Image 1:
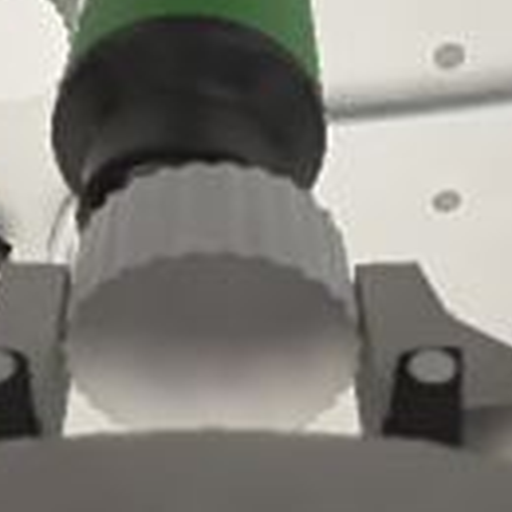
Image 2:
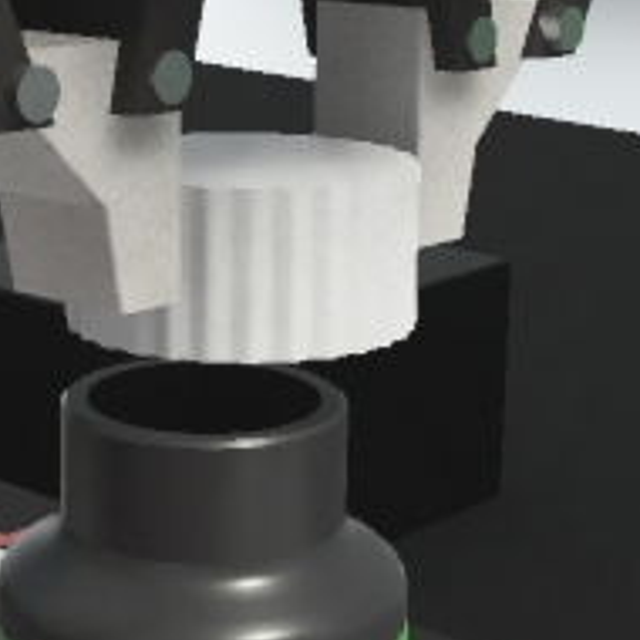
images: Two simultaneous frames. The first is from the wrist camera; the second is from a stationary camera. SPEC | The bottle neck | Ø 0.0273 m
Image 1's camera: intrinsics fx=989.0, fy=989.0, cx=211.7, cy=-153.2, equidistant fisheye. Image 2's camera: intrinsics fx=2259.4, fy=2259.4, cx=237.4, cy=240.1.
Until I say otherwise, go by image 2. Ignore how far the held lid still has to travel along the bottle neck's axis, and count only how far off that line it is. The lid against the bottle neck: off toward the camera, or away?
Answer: away
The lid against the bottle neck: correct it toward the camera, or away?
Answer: toward the camera
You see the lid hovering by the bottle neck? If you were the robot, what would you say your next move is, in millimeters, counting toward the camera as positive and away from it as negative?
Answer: +2.5 mm
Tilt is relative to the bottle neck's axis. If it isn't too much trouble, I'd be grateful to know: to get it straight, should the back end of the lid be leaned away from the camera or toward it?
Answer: Toward
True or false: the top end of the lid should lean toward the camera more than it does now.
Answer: True
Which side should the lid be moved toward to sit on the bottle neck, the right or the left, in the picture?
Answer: left
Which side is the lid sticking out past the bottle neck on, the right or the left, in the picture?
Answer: right
